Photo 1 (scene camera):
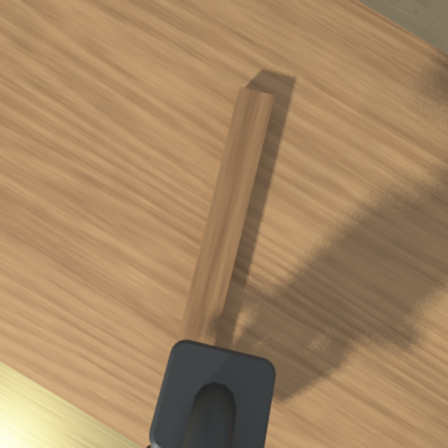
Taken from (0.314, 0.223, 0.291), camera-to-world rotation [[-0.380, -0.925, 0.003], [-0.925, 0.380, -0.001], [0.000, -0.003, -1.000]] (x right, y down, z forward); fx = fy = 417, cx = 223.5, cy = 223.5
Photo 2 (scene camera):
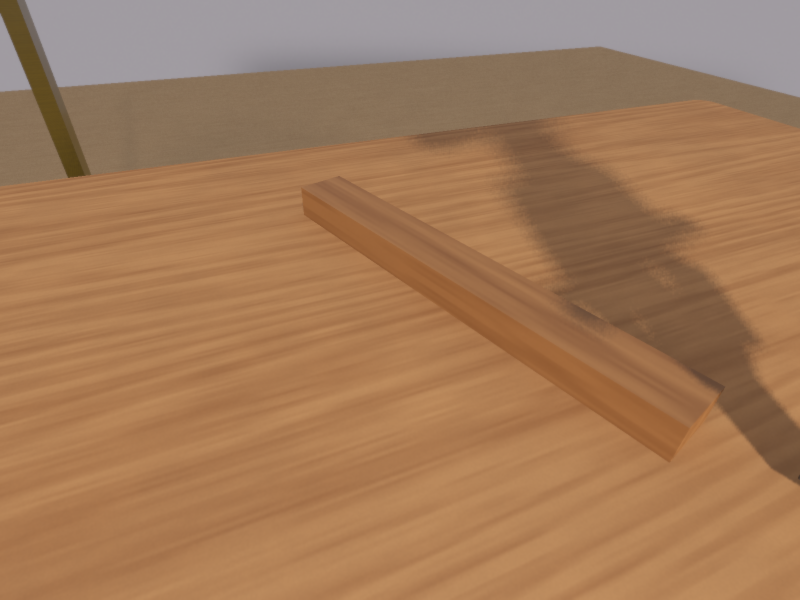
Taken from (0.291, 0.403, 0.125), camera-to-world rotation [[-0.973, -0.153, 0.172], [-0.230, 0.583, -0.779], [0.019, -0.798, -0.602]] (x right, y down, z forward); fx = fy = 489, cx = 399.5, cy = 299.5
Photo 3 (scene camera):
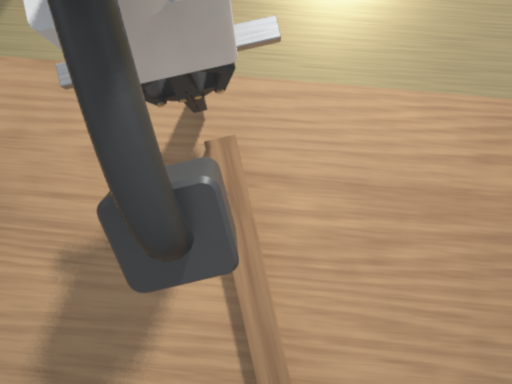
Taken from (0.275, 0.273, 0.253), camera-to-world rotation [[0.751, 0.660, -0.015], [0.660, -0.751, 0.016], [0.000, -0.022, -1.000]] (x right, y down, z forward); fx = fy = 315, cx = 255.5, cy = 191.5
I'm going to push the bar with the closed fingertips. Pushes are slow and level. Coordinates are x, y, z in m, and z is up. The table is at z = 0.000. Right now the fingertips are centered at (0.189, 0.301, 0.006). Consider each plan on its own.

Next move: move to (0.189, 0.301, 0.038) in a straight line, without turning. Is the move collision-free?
Yes.

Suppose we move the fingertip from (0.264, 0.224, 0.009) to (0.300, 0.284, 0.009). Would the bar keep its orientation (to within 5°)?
No.

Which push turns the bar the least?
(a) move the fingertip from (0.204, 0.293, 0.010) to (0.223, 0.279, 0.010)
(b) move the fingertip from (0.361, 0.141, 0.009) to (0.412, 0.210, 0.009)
(a)

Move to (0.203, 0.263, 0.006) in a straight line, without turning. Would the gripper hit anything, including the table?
No.

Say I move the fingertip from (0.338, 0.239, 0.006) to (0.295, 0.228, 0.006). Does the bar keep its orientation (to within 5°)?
Yes.

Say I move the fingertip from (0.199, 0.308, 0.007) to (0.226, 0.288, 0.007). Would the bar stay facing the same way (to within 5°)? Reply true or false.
true

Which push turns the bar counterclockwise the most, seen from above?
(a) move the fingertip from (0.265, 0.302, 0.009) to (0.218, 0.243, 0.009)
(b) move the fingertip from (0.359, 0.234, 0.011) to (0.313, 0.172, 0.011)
(a)

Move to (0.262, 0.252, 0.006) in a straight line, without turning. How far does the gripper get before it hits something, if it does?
About 0.027 m
